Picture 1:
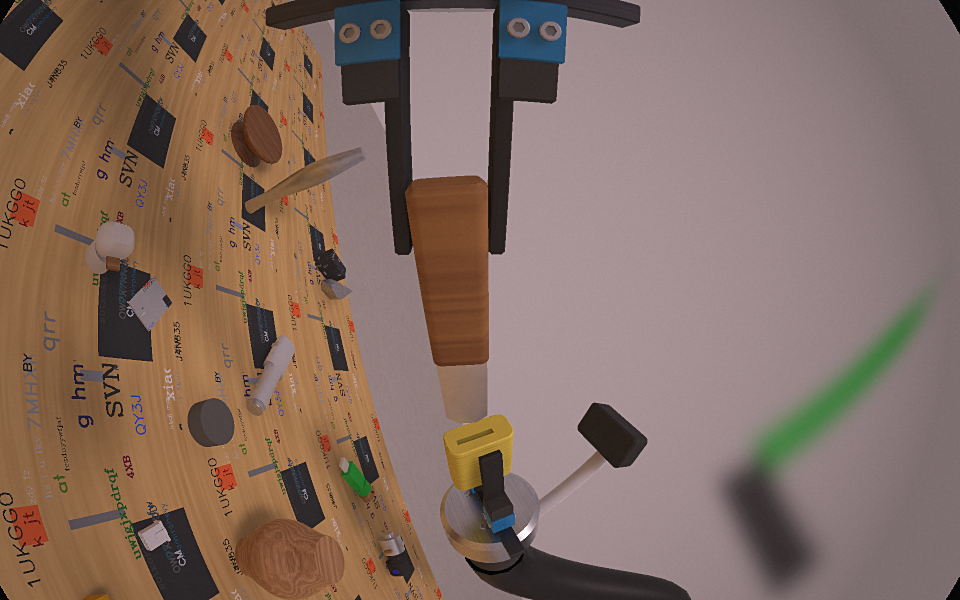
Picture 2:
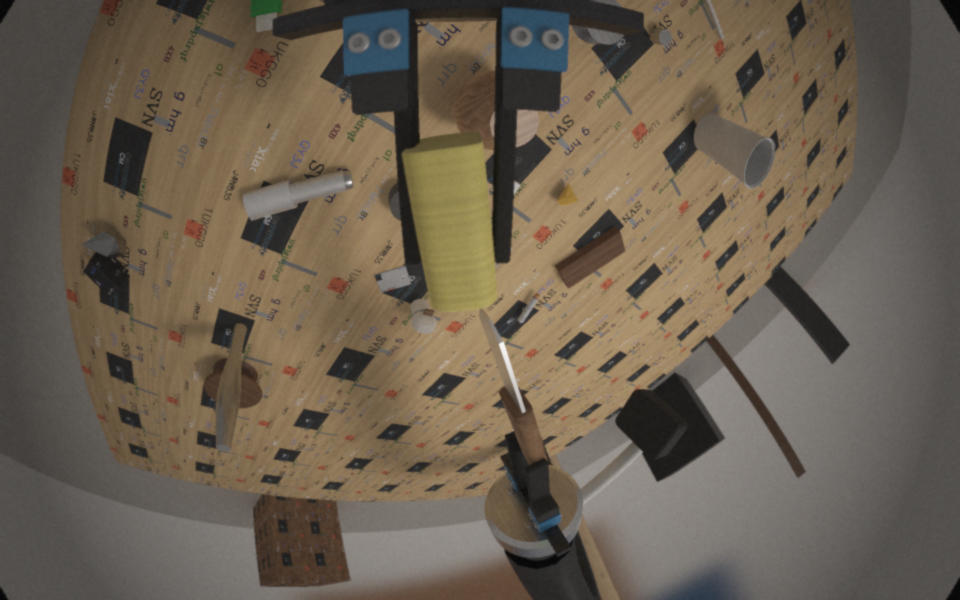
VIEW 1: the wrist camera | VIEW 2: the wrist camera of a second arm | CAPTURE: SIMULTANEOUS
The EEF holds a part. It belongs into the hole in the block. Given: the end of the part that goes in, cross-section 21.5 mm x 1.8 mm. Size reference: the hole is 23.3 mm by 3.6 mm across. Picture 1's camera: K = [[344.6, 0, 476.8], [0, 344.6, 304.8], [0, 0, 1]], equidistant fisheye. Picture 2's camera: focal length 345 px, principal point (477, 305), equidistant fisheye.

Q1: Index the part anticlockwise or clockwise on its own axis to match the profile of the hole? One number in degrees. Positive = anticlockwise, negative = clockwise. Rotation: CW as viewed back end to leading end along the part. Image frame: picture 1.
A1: 20
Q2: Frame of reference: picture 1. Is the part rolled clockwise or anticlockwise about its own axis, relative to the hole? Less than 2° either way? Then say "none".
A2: clockwise
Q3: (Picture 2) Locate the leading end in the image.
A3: (485, 313)
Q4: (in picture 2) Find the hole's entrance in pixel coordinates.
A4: (468, 272)
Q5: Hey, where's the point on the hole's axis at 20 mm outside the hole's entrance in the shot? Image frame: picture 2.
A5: (474, 319)
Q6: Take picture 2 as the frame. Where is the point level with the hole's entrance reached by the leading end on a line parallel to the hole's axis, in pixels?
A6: (479, 265)
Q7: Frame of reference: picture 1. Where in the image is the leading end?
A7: (467, 422)
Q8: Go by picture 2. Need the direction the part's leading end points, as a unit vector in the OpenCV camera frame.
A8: [-0.28, -0.76, -0.58]
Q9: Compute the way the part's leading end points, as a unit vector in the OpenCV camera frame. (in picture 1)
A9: [0.03, 0.74, 0.67]
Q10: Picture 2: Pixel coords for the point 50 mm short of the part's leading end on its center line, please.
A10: (511, 390)
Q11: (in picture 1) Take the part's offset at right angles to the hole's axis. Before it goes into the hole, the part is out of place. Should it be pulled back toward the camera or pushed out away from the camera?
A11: Pushed out
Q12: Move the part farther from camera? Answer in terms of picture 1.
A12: Yes
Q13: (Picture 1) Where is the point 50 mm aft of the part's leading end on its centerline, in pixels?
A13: (462, 367)
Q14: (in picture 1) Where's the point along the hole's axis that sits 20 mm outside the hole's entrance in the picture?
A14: (473, 415)
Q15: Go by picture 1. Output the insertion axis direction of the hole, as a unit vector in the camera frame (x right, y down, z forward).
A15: [0.04, 0.85, 0.53]
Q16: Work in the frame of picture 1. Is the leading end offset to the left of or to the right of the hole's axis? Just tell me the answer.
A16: left
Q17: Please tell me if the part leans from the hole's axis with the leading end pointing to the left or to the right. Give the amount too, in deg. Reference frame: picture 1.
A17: 0°
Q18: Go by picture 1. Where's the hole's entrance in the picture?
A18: (475, 436)
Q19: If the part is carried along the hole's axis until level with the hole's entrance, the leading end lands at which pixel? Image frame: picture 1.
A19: (469, 444)
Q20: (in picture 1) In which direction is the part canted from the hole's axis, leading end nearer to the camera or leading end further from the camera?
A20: further
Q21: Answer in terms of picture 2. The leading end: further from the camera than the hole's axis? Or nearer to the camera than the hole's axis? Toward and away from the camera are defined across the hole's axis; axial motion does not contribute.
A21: further
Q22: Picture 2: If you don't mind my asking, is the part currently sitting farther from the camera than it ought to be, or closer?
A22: farther
